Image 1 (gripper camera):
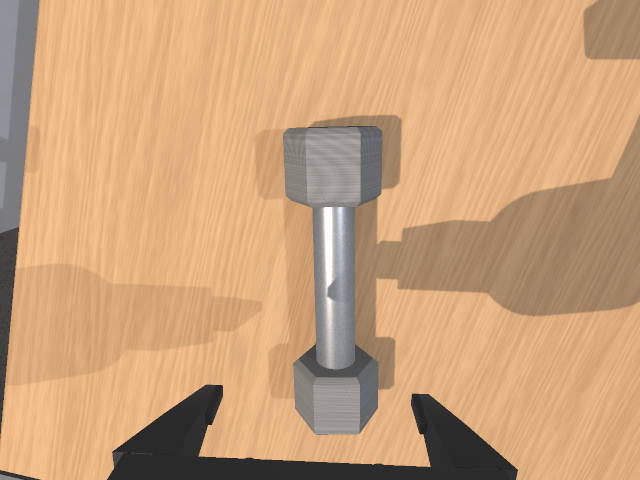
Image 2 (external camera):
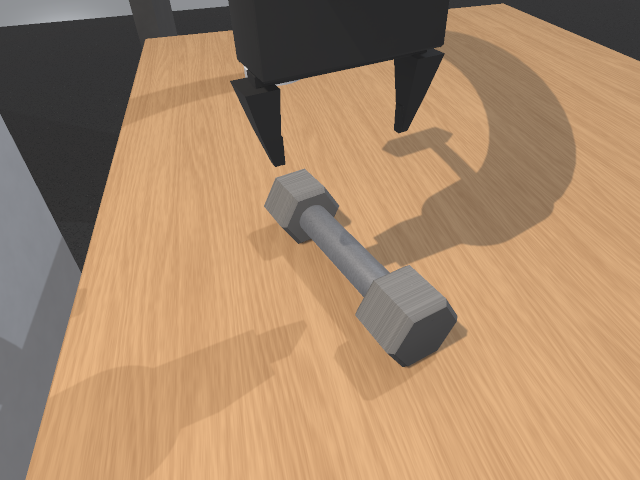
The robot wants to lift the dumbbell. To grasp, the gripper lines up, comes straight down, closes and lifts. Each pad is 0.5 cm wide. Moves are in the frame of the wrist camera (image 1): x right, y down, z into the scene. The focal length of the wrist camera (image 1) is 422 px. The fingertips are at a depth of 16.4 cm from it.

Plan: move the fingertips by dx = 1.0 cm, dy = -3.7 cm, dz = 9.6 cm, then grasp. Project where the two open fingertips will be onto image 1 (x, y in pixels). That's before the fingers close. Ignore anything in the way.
(275, 273) and (393, 278)

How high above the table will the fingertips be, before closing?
1.2 cm

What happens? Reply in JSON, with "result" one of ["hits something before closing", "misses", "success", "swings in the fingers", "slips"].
{"result": "success"}
